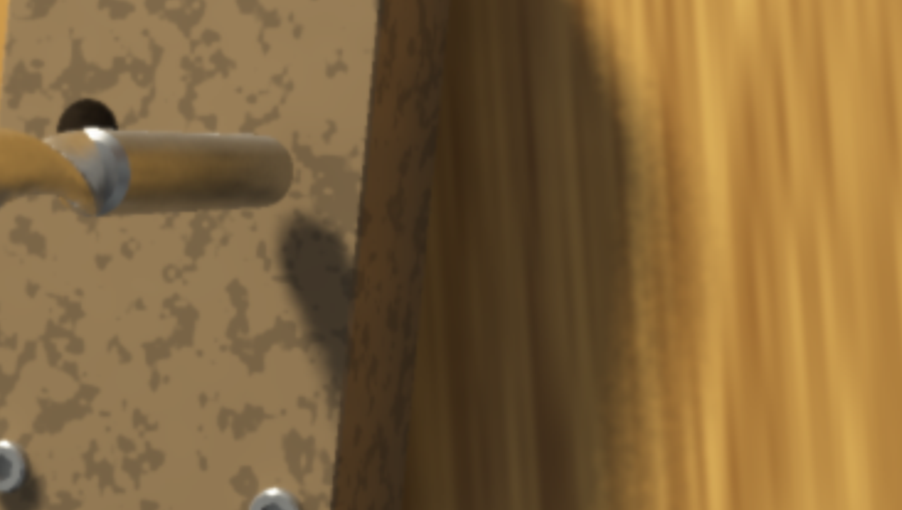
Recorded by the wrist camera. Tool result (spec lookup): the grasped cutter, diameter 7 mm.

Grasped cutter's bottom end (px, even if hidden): (262,171)
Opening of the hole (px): (87,133)
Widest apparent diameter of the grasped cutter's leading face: 58 px
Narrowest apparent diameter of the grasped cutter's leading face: 53 px
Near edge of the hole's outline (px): (118,137)
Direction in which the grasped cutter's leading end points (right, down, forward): [0.47, -0.01, 0.88]
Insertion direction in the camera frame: [0.46, 0.04, 0.88]
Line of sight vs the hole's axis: 27°
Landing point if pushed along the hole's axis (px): (275,172)

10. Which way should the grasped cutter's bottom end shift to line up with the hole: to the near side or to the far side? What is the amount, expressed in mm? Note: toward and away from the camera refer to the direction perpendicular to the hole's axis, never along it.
21.1 mm to the far side

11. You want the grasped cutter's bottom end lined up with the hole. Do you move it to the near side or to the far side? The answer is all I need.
Far side
